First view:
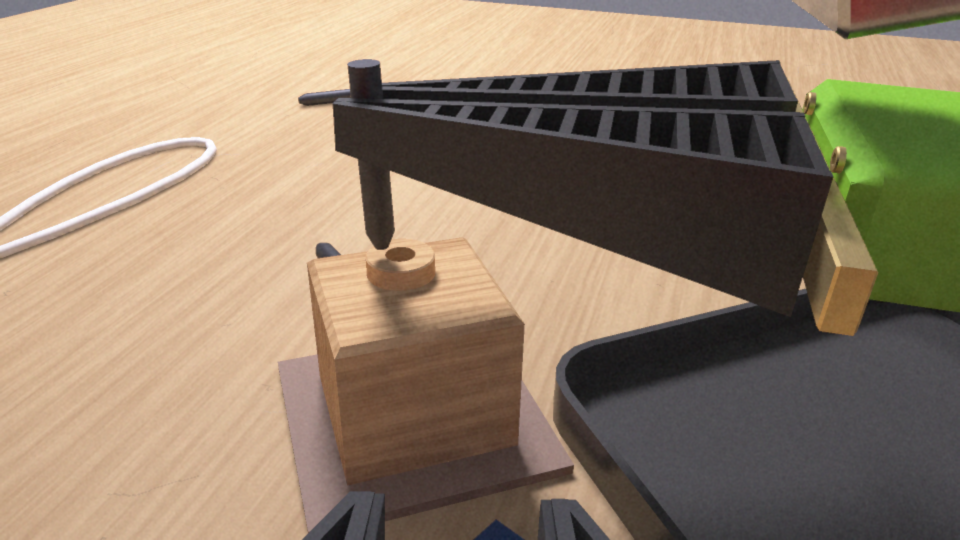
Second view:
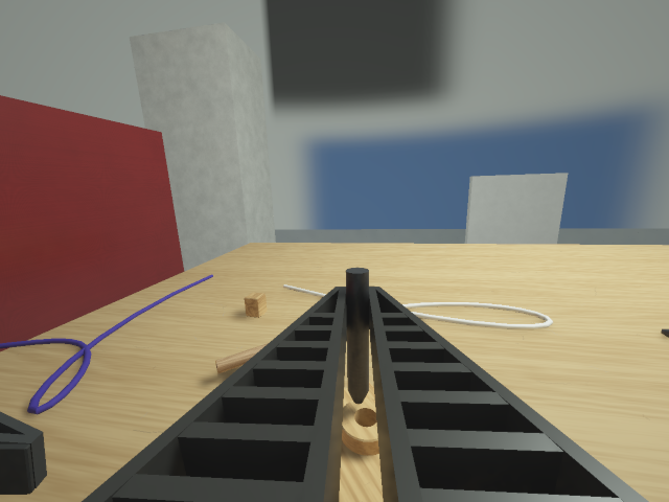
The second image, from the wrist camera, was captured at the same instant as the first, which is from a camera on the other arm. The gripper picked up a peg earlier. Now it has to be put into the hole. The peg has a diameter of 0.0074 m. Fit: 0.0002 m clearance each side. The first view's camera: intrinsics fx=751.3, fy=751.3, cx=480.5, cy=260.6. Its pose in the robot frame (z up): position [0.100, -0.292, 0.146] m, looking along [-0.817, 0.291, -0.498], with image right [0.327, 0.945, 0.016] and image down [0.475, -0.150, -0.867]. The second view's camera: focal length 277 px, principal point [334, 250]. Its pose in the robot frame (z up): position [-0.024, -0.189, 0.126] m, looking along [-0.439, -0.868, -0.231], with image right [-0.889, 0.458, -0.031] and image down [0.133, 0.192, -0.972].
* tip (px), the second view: [358, 400]
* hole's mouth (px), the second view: [365, 417]
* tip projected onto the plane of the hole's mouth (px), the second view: [358, 407]
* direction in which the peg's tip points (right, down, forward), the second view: [0.02, 0.98, 0.19]
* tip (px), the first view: [381, 246]
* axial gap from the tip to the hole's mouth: 3.0 mm
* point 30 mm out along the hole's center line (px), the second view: [365, 336]
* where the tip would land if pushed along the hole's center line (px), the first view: [382, 257]
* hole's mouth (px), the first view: [400, 254]
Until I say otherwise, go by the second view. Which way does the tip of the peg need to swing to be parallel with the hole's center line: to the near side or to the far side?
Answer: far side
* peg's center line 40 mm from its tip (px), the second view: [357, 291]
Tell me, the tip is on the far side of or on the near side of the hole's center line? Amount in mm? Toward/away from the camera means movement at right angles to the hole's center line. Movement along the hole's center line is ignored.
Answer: far side, 4.0 mm
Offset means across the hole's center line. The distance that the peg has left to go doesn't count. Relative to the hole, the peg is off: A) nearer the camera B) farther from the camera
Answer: B
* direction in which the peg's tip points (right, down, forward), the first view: [0.02, 0.87, 0.49]
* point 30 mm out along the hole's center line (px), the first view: [395, 145]
